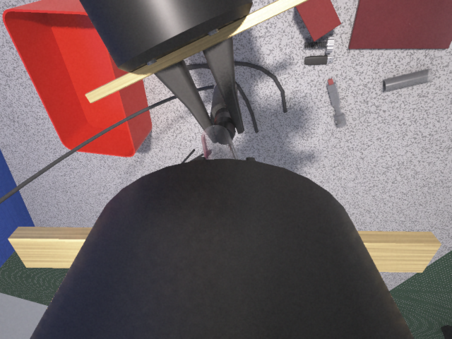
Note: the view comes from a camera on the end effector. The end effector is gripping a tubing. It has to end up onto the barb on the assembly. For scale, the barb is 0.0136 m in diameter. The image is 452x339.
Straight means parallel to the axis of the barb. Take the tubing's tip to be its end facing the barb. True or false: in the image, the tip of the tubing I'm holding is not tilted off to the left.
False
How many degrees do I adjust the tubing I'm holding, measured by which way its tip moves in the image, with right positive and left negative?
9°
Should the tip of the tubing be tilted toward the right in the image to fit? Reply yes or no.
yes
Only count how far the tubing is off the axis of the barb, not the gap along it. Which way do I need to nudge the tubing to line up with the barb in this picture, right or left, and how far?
Right, 5.1 mm
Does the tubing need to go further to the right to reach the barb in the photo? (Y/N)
Y
